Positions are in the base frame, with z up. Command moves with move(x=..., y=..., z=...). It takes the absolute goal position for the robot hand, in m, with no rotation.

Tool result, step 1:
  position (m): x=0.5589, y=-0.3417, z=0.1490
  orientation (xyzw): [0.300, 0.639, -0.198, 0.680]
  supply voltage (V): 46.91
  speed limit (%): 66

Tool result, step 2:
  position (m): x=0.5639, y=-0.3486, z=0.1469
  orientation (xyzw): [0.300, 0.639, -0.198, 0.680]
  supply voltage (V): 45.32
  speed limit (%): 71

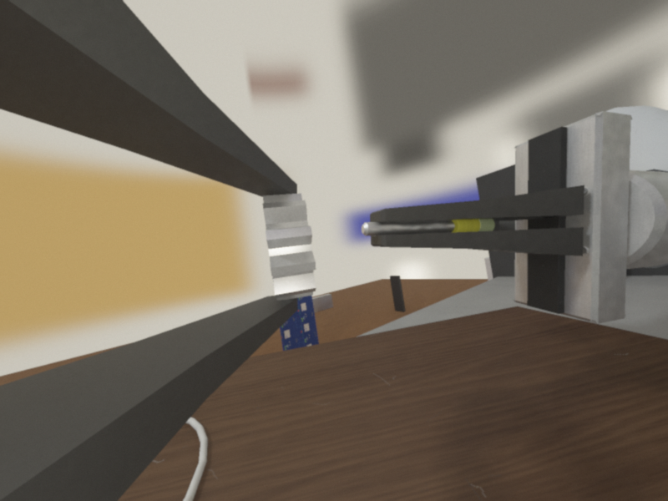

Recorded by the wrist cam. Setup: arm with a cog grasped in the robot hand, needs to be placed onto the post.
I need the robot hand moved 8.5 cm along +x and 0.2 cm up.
move(x=0.6489, y=-0.3486, z=0.1489)

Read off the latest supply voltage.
45.32 V
